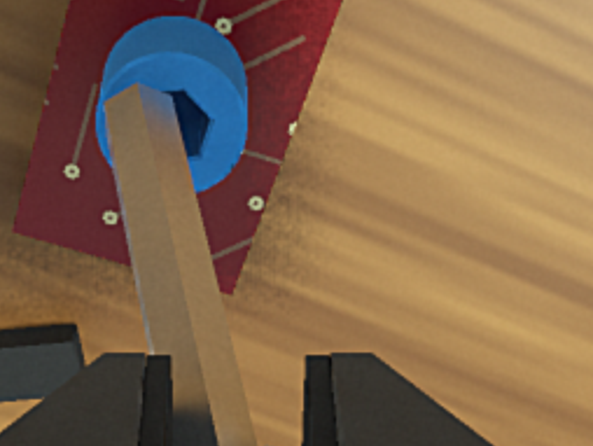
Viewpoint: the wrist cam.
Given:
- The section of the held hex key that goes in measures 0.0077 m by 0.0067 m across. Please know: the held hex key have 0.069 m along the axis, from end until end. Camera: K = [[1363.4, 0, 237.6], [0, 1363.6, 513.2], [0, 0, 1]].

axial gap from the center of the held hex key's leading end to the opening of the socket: 1.1 mm
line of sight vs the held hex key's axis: 38°
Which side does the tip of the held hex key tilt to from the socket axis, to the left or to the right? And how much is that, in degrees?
left, 13°
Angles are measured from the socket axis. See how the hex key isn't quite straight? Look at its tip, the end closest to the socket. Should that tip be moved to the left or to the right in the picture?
Right
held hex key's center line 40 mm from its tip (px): (205, 417)
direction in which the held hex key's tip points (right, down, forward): [-0.18, -0.80, 0.57]
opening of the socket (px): (171, 128)
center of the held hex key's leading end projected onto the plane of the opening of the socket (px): (138, 107)
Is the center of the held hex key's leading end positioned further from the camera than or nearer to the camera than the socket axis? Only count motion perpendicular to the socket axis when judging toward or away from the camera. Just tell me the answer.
nearer
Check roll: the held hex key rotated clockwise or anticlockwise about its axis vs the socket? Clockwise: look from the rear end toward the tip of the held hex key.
anticlockwise
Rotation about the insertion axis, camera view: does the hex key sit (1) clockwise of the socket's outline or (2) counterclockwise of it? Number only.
2
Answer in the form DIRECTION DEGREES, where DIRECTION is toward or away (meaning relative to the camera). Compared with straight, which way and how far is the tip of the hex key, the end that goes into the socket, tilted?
toward 13
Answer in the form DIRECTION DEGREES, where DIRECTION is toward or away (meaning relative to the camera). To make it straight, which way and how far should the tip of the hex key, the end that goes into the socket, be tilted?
away 13
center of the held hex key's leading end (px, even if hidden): (137, 112)
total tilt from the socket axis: 18°
